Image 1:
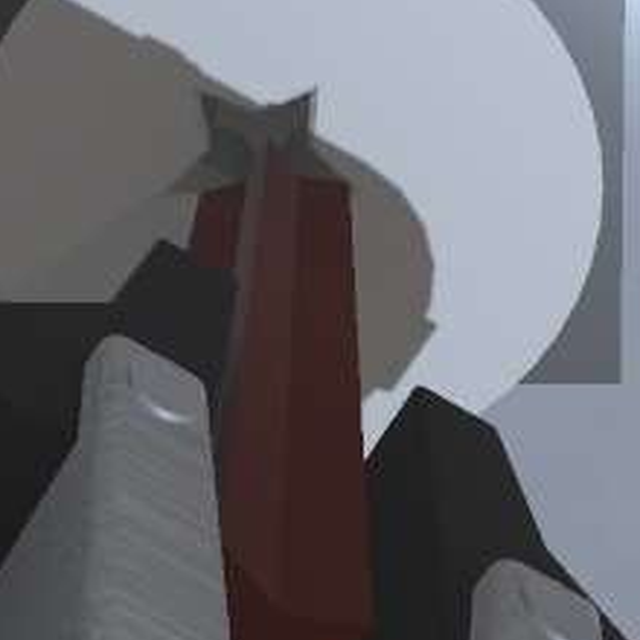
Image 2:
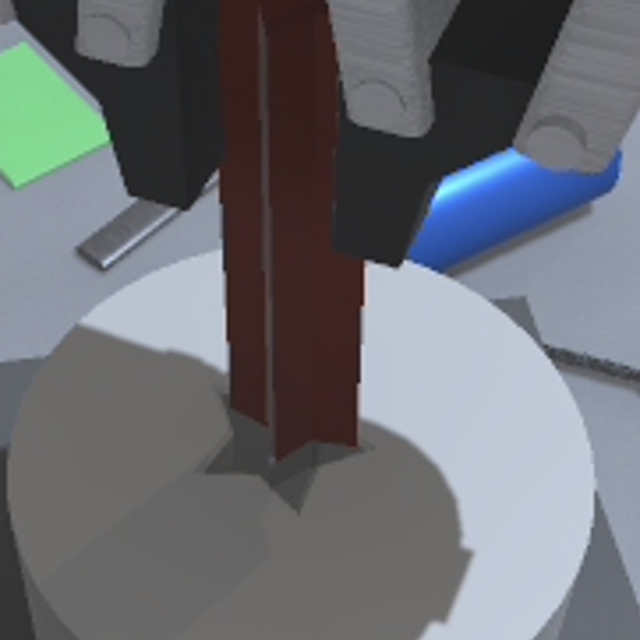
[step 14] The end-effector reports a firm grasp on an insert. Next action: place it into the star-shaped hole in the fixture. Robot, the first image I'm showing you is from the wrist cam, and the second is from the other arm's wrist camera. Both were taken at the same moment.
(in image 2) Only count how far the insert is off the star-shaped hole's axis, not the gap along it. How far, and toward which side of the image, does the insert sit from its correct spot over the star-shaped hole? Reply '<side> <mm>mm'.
right 2.4mm
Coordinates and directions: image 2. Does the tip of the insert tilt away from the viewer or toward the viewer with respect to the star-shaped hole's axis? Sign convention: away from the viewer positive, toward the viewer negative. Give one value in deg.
-2.5
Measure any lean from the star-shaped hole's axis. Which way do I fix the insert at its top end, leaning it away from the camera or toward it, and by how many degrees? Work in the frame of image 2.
Toward the camera, 2.5°
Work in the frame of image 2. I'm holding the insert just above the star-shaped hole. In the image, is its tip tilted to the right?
Yes
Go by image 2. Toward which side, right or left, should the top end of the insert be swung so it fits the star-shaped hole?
right
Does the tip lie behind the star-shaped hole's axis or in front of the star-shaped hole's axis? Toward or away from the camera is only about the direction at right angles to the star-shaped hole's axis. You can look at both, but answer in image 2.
in front
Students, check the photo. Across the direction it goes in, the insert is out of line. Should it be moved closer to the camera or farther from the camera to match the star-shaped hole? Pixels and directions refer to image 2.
Farther
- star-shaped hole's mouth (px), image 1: x=259, y=166
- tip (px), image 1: x=277, y=210
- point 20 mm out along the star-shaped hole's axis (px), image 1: x=253, y=257
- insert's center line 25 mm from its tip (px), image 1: x=266, y=334
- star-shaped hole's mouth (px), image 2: x=280, y=436
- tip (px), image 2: x=301, y=411
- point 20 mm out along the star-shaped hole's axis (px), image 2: x=283, y=334
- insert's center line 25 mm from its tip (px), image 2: x=301, y=265
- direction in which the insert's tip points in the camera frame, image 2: [0.02, 0.66, 0.75]
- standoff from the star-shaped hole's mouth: 7.2 mm
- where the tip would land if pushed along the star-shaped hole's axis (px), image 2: x=299, y=445
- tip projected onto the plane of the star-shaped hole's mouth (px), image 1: x=278, y=180
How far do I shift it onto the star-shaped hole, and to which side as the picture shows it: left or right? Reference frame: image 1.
2.2 mm to the left
